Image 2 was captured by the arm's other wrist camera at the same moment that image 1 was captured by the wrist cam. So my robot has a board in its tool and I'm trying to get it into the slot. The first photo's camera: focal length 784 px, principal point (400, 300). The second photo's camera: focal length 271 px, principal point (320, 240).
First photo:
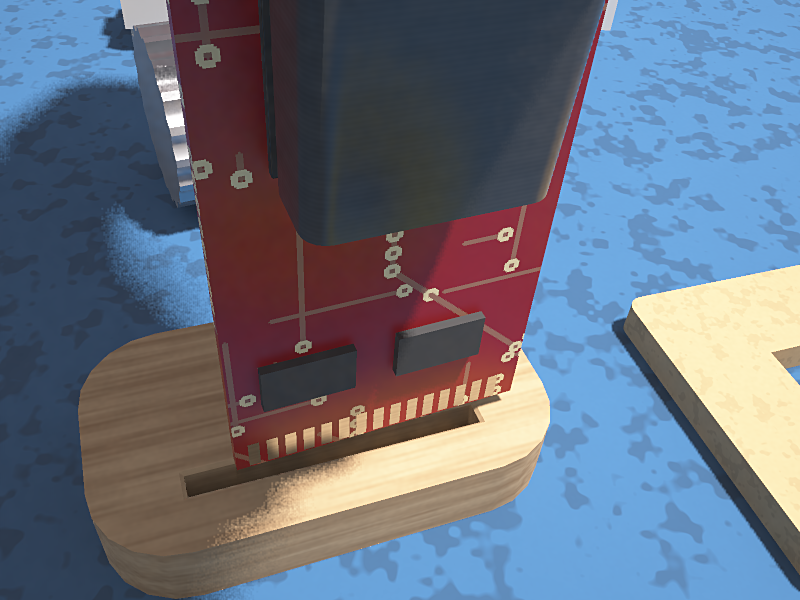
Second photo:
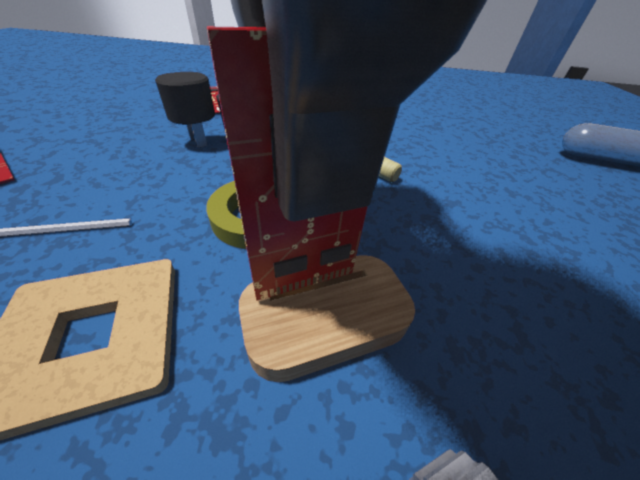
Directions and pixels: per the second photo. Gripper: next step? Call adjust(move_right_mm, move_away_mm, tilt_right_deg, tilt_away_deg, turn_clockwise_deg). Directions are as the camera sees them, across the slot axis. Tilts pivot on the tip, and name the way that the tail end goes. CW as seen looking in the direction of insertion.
adjust(4.4, 2.1, 0, 0, 3)
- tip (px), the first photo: (379, 423)
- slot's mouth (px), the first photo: (338, 445)
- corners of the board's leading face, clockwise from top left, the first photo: (233, 459), (503, 381), (510, 391), (237, 471)
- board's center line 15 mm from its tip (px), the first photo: (385, 333)
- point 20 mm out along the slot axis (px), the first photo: (340, 323)
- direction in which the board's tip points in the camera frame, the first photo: [-0.06, 0.72, 0.69]
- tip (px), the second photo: (306, 284)
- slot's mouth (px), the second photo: (319, 283)
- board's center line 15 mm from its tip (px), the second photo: (307, 253)
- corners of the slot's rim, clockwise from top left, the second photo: (268, 292), (363, 269), (366, 275), (270, 299)
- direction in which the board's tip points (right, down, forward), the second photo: [-0.06, 0.72, 0.69]
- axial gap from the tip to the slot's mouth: 2 mm
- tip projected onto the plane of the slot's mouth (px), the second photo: (306, 287)
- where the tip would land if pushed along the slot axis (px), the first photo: (378, 433)

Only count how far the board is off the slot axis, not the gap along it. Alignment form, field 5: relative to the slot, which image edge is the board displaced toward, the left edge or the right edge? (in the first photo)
Right edge
